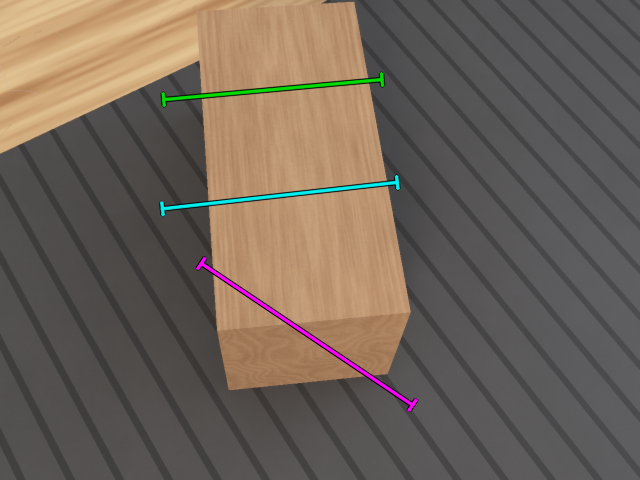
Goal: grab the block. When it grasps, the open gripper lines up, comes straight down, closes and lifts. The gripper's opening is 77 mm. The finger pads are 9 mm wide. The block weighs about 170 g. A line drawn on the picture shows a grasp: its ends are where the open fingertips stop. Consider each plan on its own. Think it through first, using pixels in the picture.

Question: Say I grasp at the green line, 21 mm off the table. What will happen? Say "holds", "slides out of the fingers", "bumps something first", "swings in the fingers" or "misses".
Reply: Open fingertips: (163, 99) and (381, 79)
Way in: clear.
The fingers overlap it by 32 mm from their tips.
Width at the pads: 50 mm
Once gripped, the pads press on it head-on.
Weight: about 170 g
Center of mass: (292, 193), 46 mm horizontally from the middle of where it's gripped
The pads can hold that.
Answer: holds

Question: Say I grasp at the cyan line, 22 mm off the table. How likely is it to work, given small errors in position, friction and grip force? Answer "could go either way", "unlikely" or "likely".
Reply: Open fingertips: (162, 208) and (397, 182)
Way in: clear.
The fingers overlap it by 31 mm from their tips.
Width at the pads: 51 mm
Once gripped, the pads press on it head-on.
Weight: about 170 g
Center of mass: (292, 193), 3 mm horizontally from the middle of where it's gripped
The pads can hold that.
Answer: likely
